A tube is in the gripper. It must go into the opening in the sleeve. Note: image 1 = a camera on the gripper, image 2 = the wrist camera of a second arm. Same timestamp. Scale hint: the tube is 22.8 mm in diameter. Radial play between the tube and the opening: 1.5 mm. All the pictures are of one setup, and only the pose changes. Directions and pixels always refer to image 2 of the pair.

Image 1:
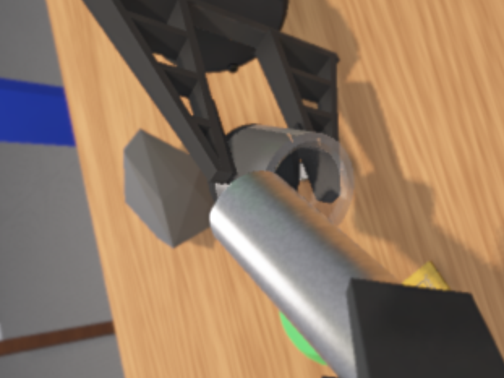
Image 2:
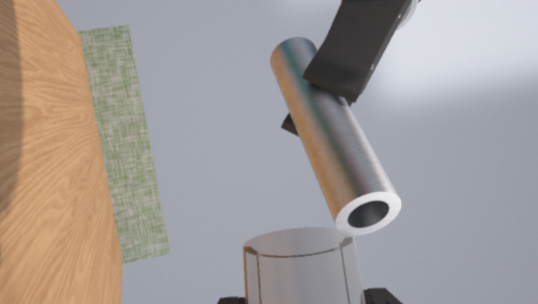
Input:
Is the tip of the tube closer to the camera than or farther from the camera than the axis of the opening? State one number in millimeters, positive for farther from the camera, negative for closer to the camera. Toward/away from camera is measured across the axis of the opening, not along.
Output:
12.2

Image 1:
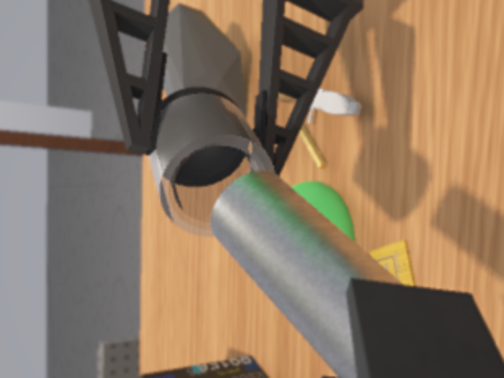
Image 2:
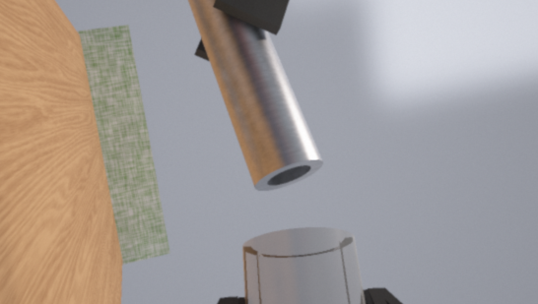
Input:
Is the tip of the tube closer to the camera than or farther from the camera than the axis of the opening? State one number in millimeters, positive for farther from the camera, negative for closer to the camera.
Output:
-6.1

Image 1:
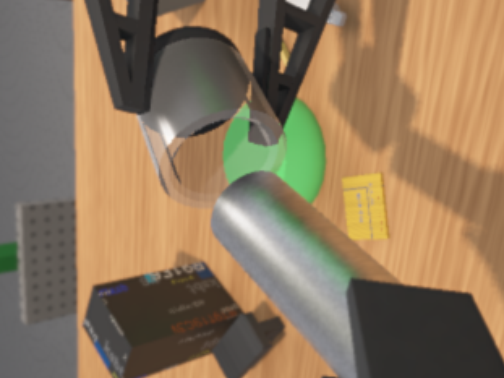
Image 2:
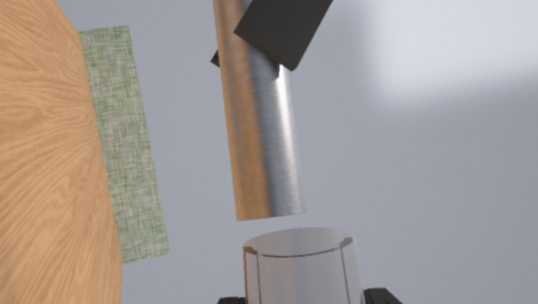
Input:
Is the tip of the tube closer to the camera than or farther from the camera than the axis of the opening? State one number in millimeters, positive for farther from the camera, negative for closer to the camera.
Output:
4.5

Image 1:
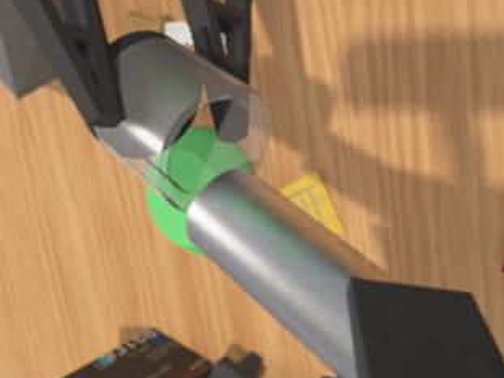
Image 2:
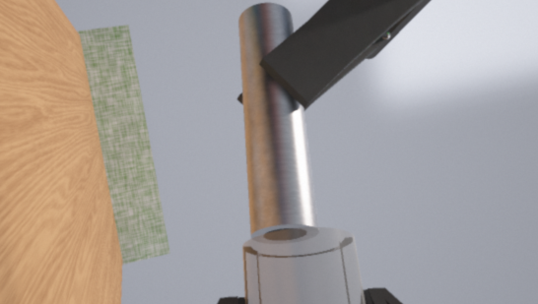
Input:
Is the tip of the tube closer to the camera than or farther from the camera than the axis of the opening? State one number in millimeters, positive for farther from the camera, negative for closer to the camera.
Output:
11.6
